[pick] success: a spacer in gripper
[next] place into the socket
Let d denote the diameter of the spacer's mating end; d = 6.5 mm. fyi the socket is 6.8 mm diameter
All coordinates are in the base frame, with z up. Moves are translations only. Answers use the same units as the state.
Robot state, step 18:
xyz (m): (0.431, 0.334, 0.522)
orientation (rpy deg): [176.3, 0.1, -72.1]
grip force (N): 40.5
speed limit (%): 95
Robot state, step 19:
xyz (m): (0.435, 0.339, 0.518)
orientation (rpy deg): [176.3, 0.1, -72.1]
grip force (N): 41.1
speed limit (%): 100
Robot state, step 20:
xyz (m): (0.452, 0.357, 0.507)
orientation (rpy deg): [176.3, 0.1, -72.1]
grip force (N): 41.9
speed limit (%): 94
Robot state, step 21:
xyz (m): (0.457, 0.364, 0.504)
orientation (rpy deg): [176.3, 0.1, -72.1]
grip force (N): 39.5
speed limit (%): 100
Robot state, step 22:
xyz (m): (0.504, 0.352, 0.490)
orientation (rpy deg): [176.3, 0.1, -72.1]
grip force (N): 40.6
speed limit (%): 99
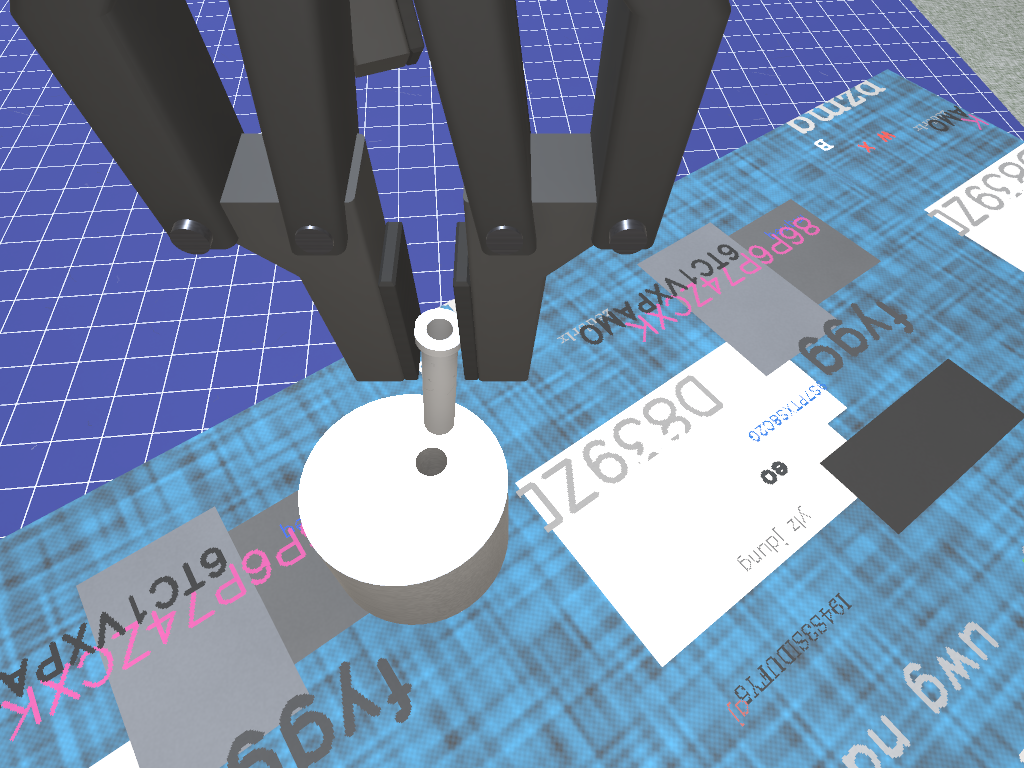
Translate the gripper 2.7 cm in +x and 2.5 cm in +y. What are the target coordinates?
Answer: (0.531, 0.377, 0.490)
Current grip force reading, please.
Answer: 40.6 N
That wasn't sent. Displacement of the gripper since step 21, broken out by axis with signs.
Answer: (0.047, -0.012, -0.014)
